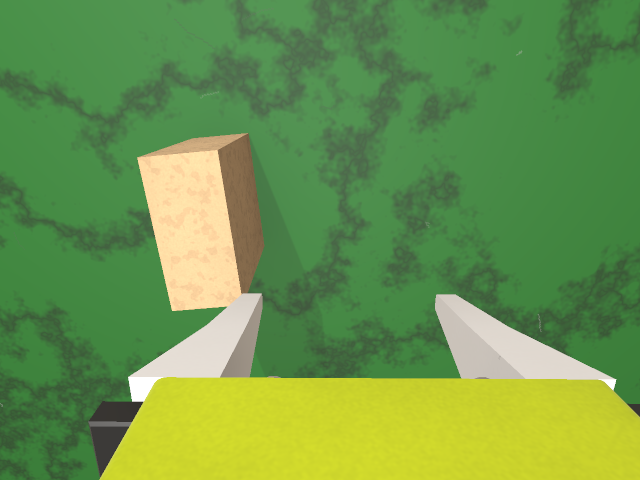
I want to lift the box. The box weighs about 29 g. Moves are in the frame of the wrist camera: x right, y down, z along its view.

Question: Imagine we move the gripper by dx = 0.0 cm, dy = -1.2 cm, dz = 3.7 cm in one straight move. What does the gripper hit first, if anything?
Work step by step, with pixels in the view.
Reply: Path of the gripper's tip: (349, 300) to (342, 256)
Height above the table: 9.9 cm to 6.0 cm
Nothing is in the way.
Answer: Nothing
